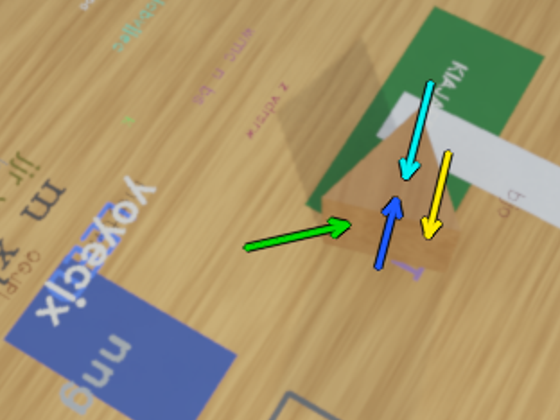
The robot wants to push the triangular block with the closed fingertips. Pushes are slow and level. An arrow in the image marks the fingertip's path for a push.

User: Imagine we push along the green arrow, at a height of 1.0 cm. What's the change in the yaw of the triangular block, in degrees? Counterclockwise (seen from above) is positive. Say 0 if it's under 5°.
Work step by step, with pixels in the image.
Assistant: The push goes from (247, 247) to (346, 224).
In the image, it goes mostly right.
The center of mass is at (396, 202). Projected to the push's height, it's at (394, 214).
The push's line passes through the center of mass.
Pushing right, through the center of mass, slides it with almost no turn.
Answer: 0
